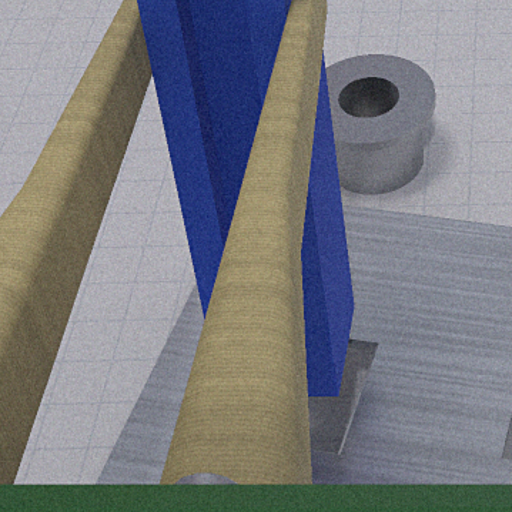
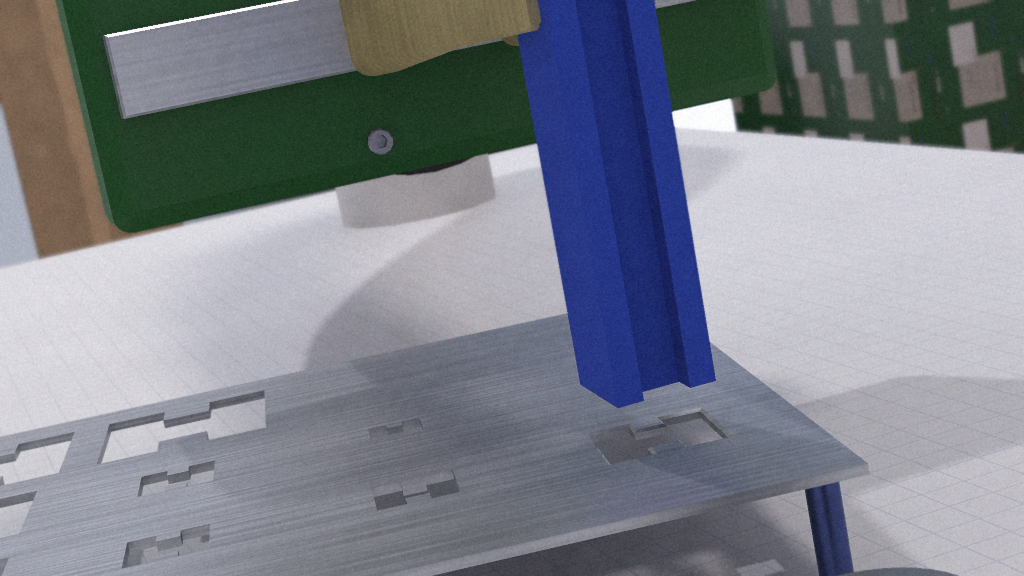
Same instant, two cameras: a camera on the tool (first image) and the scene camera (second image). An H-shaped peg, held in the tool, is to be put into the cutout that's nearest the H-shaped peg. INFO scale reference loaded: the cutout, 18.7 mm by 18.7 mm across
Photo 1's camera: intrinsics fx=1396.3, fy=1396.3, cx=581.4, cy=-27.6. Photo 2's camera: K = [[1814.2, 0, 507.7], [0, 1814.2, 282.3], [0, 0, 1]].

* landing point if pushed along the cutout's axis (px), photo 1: (297, 386)
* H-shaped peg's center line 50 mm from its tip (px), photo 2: (592, 68)
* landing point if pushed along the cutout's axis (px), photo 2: (656, 435)
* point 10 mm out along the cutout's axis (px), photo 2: (645, 374)
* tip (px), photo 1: (289, 349)
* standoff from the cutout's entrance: 8.6 mm
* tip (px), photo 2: (646, 382)
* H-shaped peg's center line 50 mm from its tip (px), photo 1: (245, 78)
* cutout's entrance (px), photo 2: (657, 434)
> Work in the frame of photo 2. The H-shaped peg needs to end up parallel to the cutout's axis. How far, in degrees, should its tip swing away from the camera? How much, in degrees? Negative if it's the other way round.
-3
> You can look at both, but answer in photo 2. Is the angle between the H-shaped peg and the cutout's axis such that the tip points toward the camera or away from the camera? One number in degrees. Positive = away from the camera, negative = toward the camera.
3
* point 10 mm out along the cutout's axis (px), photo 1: (287, 344)
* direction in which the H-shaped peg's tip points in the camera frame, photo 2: [0.18, 0.96, 0.23]
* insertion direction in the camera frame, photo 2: [0.19, 0.96, 0.18]
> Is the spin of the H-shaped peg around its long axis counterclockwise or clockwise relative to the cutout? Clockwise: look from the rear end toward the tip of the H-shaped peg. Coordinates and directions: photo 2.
counterclockwise
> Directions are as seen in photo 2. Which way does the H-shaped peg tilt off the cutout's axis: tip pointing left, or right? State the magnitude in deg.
left, 1°
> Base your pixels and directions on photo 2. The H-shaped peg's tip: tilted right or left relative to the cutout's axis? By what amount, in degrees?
left, 1°
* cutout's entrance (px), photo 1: (295, 387)
